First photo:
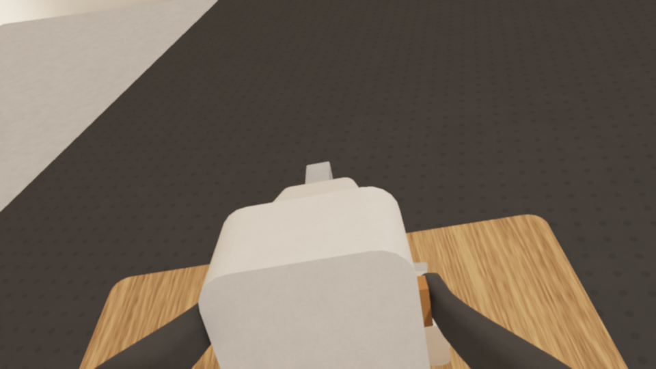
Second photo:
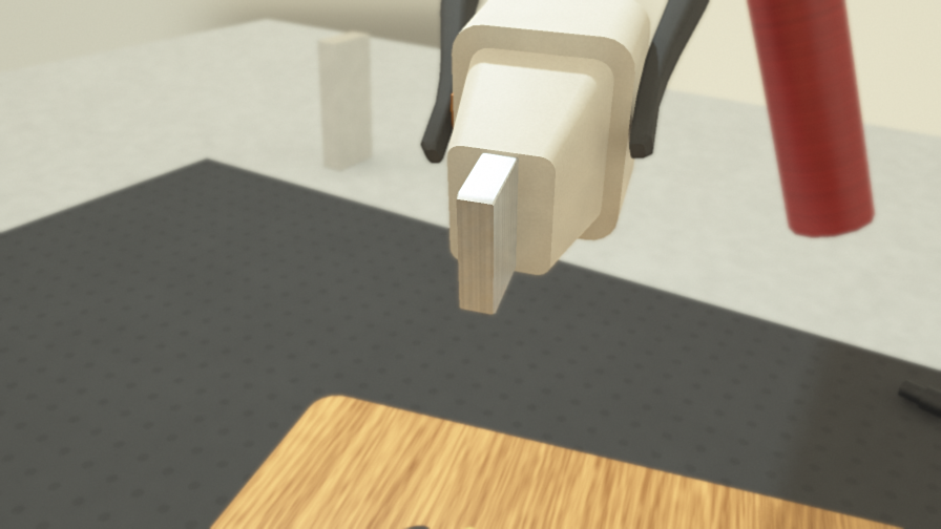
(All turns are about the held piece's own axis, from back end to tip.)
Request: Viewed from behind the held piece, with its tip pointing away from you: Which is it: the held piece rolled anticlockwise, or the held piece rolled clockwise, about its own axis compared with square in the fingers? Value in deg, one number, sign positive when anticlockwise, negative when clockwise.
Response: +10
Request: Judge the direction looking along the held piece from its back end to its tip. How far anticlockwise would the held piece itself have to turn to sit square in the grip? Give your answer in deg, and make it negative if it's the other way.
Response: -10
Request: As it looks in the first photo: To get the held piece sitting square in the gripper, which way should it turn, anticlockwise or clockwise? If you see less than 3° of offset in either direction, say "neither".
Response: clockwise
